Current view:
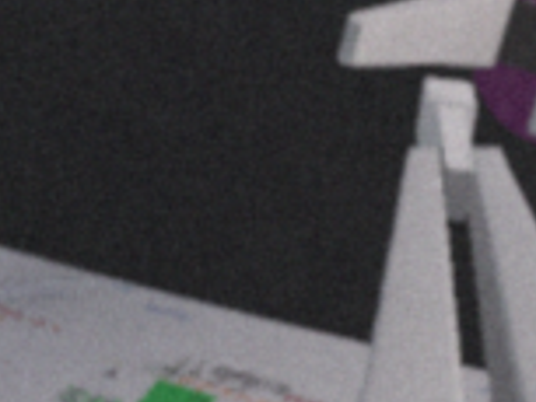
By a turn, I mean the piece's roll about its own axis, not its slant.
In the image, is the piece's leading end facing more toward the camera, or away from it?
away
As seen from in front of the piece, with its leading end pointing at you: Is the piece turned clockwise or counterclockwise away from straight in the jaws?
counterclockwise
